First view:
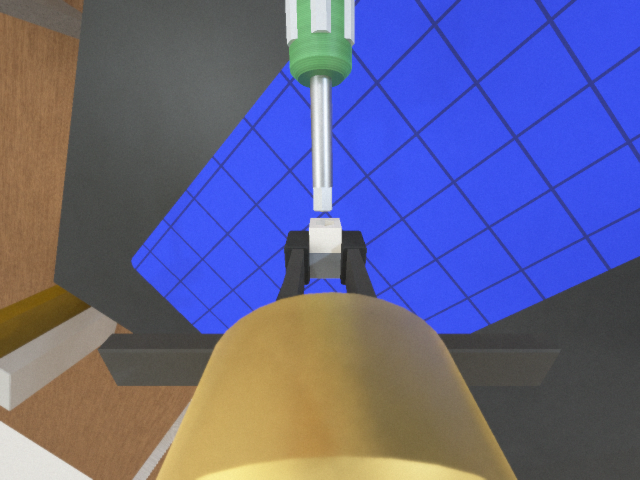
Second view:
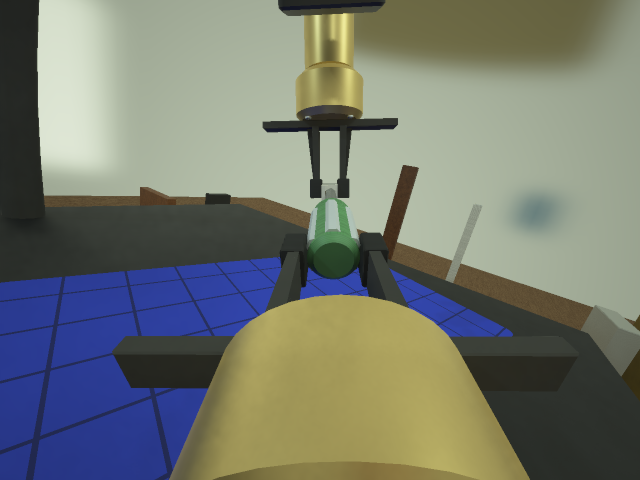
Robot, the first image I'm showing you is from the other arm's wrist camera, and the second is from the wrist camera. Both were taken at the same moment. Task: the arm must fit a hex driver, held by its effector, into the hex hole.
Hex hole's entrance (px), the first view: [325, 222]
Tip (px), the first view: [323, 211]
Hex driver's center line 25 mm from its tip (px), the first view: [322, 150]
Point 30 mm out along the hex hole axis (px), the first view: [325, 151]
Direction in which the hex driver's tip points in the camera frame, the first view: [0.02, 0.98, 0.18]
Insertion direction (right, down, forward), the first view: [0.00, 0.94, 0.35]
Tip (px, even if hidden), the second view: [330, 192]
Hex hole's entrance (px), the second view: [329, 194]
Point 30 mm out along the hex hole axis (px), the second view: [329, 198]
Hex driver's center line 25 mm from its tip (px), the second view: [330, 202]
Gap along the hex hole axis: 5.7 mm
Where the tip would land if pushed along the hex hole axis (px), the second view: [330, 192]
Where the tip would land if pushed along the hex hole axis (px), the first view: [323, 223]
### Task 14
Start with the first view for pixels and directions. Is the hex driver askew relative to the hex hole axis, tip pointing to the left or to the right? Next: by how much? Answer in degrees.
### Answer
1 degree right
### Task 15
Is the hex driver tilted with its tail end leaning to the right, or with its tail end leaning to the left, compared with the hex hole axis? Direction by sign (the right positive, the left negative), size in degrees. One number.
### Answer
-1
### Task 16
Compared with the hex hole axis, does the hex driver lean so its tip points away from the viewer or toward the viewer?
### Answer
Toward
